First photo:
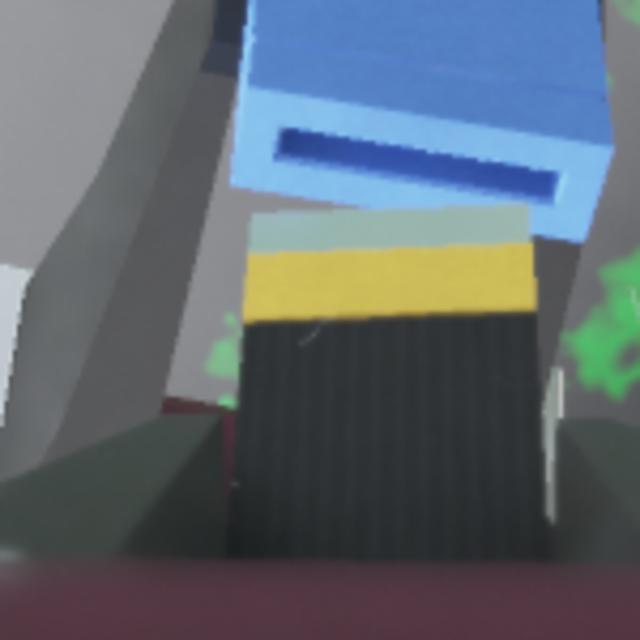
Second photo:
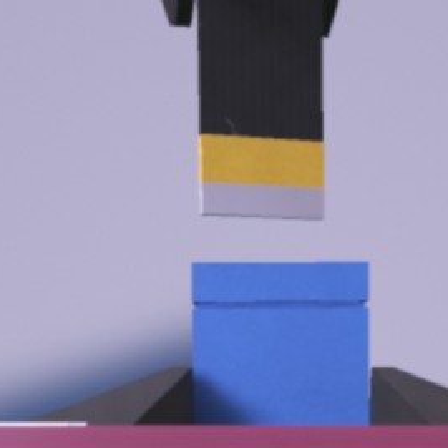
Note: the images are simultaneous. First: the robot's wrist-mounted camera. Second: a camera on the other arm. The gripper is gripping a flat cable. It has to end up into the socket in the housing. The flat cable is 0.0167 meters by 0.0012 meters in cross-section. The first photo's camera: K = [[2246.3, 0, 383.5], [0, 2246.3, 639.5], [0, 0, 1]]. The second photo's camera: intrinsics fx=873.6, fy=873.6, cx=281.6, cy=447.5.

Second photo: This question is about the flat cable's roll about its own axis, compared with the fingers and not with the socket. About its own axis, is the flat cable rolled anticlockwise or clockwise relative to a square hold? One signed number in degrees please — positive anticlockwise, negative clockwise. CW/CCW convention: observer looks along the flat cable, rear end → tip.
3
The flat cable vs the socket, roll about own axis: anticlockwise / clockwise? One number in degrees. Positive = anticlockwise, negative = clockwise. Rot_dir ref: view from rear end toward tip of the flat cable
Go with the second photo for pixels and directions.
14
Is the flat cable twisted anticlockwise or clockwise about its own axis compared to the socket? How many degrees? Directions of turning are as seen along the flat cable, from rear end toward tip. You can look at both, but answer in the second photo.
14° anticlockwise
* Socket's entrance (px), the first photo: [420, 166]
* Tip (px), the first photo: [390, 215]
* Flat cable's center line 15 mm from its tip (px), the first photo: [389, 377]
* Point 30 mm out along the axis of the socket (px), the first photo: [422, 498]
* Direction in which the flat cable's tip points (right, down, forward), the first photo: [0.01, -0.73, 0.69]
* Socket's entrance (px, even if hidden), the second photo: [279, 265]
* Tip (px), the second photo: [263, 217]
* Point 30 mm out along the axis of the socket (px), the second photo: [276, 29]
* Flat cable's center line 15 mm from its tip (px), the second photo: [262, 100]
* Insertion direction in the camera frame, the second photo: [0.01, 1.00, 0.09]
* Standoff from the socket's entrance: 6 mm
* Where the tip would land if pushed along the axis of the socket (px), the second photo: [264, 265]
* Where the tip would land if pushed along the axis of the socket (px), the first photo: [391, 154]
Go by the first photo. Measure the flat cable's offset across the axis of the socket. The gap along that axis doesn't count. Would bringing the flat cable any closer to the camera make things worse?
Yes
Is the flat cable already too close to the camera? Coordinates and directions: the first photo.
Yes
